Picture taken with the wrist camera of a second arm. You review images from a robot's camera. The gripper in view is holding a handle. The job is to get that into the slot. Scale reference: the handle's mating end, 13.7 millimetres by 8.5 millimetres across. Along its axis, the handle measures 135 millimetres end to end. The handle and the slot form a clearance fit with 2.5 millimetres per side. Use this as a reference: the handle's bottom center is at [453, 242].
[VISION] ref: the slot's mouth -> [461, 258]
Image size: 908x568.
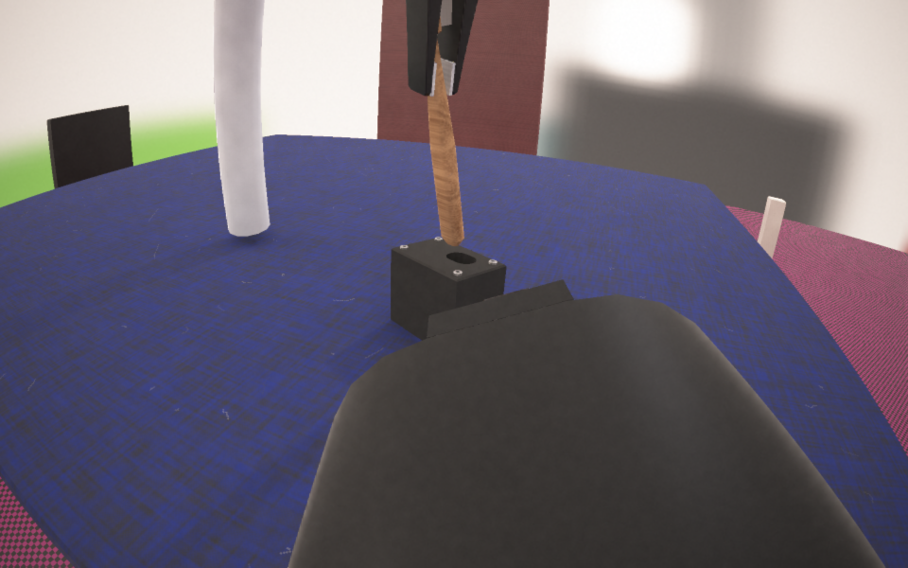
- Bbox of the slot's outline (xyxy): [446, 252, 476, 264]
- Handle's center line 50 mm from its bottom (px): [443, 155]
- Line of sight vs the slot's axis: 69°
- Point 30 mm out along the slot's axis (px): [464, 205]
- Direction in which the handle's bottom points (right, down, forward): [0.09, 0.79, 0.60]
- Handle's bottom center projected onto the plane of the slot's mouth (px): [452, 261]
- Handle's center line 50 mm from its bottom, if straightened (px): [459, 149]
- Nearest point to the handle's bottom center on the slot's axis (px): [462, 239]
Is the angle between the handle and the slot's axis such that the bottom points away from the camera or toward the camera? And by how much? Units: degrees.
Away, 13°
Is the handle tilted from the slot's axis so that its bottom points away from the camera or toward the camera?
Away
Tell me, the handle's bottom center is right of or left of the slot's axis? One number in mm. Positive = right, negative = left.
-5
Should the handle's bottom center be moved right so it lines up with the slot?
Yes
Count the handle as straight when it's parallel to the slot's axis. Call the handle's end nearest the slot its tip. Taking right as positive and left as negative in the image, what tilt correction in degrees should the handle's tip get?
-8°
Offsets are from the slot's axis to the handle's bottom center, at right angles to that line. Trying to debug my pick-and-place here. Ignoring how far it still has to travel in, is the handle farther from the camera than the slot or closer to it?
Closer
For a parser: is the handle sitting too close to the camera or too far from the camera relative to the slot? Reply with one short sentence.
It is too close to the camera.
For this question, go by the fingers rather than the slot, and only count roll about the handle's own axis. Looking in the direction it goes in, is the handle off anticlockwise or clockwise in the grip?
anticlockwise
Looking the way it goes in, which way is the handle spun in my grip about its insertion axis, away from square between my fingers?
Counterclockwise
